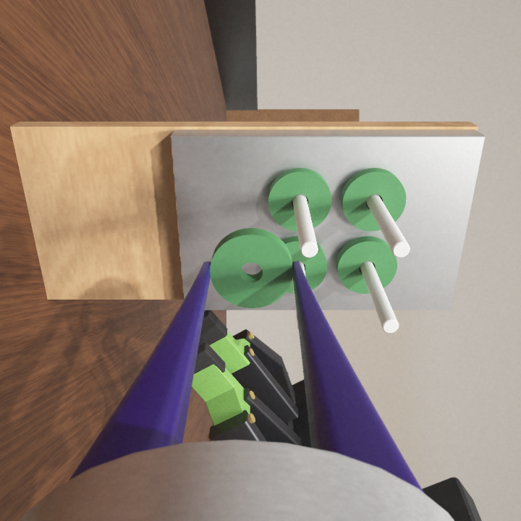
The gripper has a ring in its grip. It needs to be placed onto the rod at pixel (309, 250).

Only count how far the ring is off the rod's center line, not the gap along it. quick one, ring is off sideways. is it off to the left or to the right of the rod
to the left
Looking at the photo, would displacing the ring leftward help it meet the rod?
No
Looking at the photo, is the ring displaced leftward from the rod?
Yes
